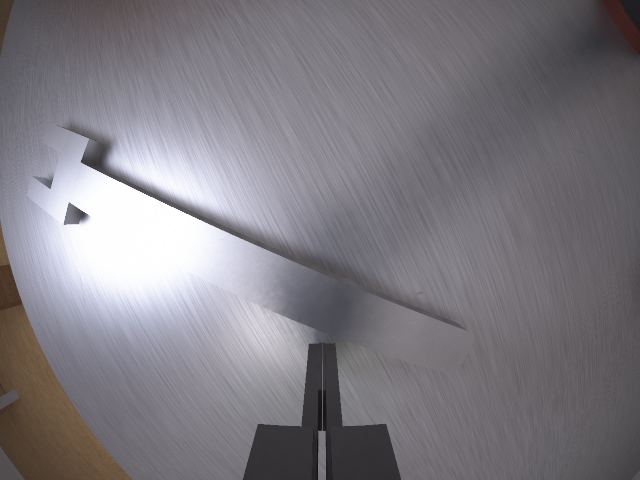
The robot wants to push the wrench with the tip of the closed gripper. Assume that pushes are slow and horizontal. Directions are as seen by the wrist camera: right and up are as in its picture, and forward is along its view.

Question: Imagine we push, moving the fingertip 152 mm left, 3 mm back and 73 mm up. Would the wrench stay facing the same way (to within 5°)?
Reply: Yes
